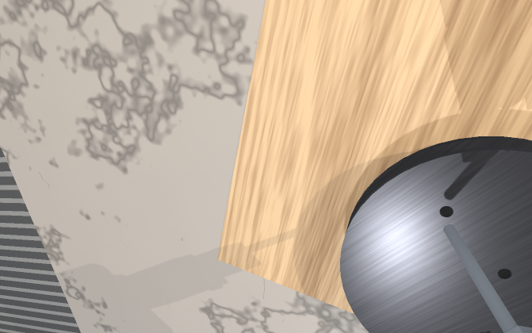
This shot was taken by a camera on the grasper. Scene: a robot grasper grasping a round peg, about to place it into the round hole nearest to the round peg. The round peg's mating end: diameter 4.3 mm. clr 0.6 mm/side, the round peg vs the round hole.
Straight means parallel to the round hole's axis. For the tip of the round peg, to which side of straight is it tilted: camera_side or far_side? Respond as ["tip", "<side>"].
["tip", "camera_side"]

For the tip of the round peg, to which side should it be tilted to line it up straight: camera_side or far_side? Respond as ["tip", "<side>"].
["tip", "far_side"]

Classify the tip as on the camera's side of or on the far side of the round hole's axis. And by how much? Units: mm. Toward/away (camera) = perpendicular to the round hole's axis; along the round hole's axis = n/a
Far side, 1 mm
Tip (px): (448, 228)
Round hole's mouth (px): (446, 211)
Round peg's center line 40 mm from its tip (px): (498, 308)
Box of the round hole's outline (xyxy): [439, 206, 453, 217]
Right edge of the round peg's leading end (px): (454, 227)
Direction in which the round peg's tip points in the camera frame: [0.00, -0.52, 0.86]

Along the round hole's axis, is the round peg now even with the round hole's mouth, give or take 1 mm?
No
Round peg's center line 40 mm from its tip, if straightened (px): (459, 295)
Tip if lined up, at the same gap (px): (449, 227)
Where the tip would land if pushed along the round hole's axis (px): (446, 212)
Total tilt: 18°
